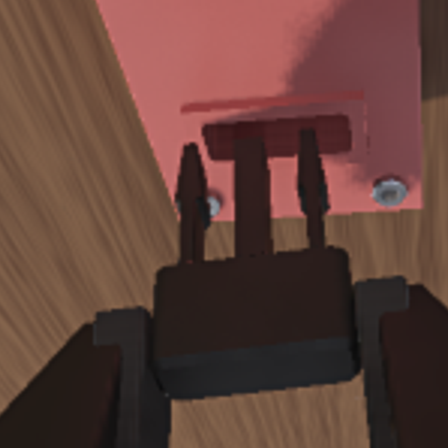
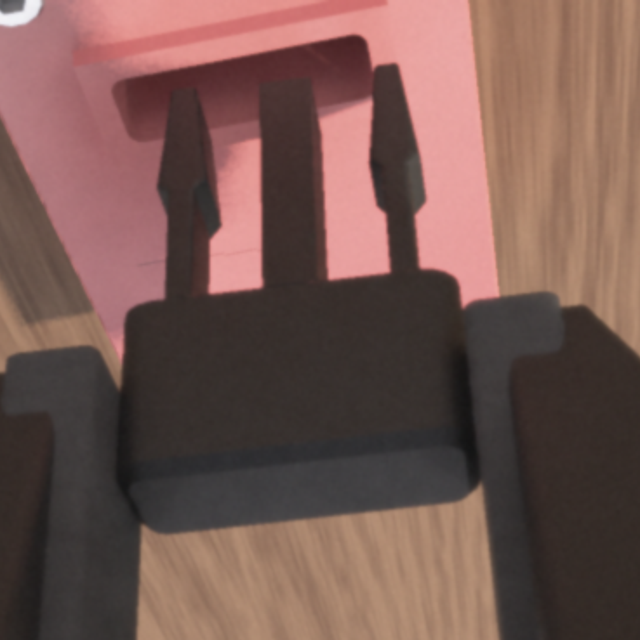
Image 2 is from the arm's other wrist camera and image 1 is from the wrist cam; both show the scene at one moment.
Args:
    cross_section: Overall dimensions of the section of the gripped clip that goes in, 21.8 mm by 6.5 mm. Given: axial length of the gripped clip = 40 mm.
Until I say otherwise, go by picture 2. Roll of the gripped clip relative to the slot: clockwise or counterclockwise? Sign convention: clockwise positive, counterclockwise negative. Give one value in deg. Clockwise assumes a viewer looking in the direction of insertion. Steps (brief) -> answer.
Across its leading end, its midline runs from (179, 118) to (403, 91)
Matched to the slot, that would run from (180, 119) to (403, 90)
So it's rolled about 1° clockwise
=> 1
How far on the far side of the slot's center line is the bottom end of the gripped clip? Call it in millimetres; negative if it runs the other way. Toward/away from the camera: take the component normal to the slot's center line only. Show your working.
Picture 2: leading end at (291, 105), slot at (246, 89)
Picture 1: leading end at (251, 153), slot at (277, 138)
Let g be the gap along the axis, d the offset away from picture 2's camera, and s the offset to the right in picture 2
s ≈ 3.7 mm
In picture 2 it looks 1.7 mm out along the axis: 0.65 g + 0.76 d - 0.02 s = 1.7
In picture 1 it looks 2.4 mm out along the axis: 0.65 g - 0.75 d + 0.11 s = 2.4
Solving: g = 2.9 mm, d = -0.1 mm
=> -0.1
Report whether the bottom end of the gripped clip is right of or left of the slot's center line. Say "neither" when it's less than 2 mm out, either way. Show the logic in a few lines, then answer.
Leading end at (291, 105), slot at (246, 89)
Gap along the axis ≈ 2.9 mm
Pushed straight in, it lands at (287, 82)
Its miss has a component of 42.2 px right
Scale that way ≈ 11.43 px/mm
Offset = 42.2 / 11.43 = 3.7 mm
=> Right
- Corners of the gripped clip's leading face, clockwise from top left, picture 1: (182, 143), (314, 127), (319, 161), (193, 177)
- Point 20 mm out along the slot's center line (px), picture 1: (269, 237)
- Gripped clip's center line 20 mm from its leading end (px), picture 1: (254, 253)
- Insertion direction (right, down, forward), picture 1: [0.01, -0.85, 0.53]
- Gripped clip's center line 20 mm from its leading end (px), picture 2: (296, 280)
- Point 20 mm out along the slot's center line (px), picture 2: (269, 257)
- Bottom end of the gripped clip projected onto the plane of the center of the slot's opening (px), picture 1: (253, 139)
